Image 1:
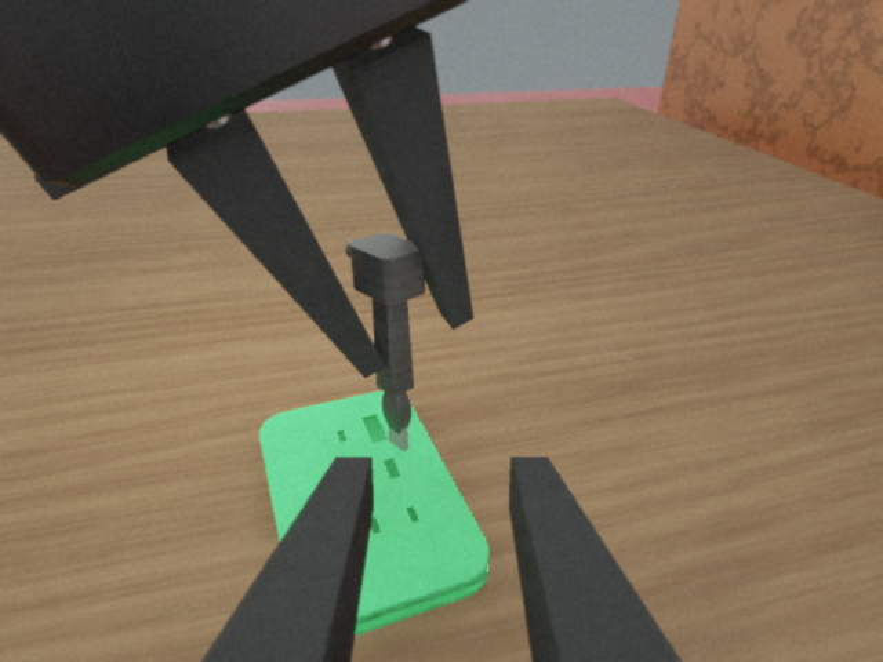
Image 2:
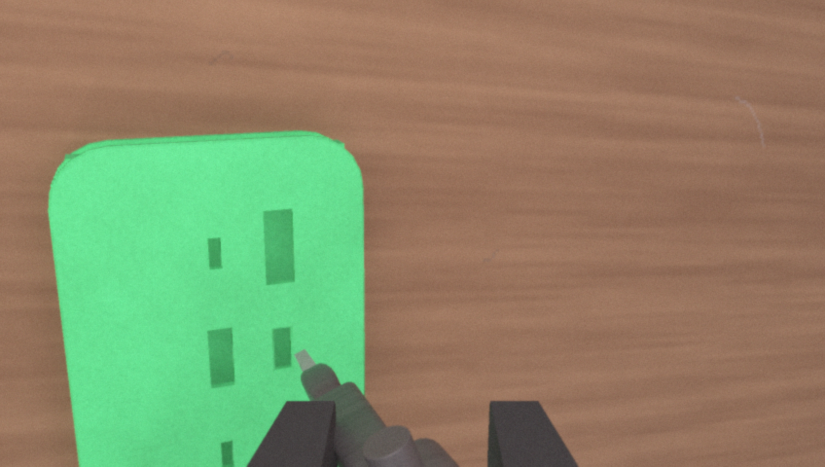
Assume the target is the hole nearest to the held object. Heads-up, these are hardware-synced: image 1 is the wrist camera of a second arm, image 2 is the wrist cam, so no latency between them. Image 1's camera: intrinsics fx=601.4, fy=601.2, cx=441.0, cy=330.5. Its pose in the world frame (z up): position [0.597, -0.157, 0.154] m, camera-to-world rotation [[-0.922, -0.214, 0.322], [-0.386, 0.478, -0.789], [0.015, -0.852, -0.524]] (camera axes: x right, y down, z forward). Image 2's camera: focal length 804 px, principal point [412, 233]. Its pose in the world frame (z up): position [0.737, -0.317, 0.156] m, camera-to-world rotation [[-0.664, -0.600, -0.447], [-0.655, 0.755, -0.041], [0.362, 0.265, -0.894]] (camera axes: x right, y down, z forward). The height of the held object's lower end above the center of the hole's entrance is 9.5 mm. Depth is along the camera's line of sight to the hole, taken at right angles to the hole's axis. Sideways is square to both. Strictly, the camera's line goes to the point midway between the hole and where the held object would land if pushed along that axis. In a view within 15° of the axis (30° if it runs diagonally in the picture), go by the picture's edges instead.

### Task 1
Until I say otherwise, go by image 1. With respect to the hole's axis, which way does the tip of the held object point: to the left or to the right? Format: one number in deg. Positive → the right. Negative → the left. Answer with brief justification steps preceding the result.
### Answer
Tip at [398, 445]
50 mm back along its center line: [390, 308]
If it were straight, that would be at [394, 314]
The difference has a component of 4.5 px to the left
At about 3.45 px/mm, that's 4.5 / 3.45 = 1.3 mm
Its back end leans asin(1.3 / 50) = 1° that way, so its tip points to the right
So: 1
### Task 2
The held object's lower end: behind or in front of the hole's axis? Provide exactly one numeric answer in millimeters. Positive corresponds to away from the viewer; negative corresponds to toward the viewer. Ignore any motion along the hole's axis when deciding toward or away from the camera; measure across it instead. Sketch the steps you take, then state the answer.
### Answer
Image 1: tip at [398, 445], hole at [392, 467]
Image 2: tip at [307, 367], hole at [283, 349]
Let g be the gap along the axis, d the offset away from image 1's camera, and s the offset to the right in image 1
s ≈ 2.5 mm
In image 1 it looks 7.1 mm out along the axis: 0.72 g + 0.7 d - 0.01 s = 7.1
In image 2 it looks 5.4 mm out along the axis: 0.45 g - 0.68 d + 0.58 s = 5.4
Solving: g = 9.5 mm, d = 0.5 mm
So: 0.5
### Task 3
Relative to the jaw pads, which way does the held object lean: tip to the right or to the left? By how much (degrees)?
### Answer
21° left
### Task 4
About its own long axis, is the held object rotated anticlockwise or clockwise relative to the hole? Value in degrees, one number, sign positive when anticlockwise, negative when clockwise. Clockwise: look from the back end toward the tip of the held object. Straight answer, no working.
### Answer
21
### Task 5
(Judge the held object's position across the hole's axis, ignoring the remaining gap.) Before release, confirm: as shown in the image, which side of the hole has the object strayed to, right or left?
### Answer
Right
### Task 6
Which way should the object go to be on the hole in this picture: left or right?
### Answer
left
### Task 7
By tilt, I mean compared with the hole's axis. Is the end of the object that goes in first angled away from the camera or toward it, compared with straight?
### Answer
toward
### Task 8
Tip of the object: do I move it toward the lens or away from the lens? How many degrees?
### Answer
Away from the lens, 4°
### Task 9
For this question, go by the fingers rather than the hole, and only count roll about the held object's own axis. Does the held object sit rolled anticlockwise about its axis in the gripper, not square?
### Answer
yes
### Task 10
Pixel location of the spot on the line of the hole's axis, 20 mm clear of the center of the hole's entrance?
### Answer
[390, 422]
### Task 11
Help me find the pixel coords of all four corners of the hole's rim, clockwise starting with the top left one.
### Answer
[383, 460], [393, 457], [400, 475], [391, 477]
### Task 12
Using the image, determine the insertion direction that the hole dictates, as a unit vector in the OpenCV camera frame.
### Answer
[-0.01, 0.85, 0.52]
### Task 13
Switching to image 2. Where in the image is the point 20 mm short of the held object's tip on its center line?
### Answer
[335, 408]
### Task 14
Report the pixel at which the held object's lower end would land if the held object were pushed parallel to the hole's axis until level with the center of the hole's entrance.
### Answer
[295, 348]
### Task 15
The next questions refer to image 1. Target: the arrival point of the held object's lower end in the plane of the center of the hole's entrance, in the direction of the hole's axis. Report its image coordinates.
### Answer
[399, 466]
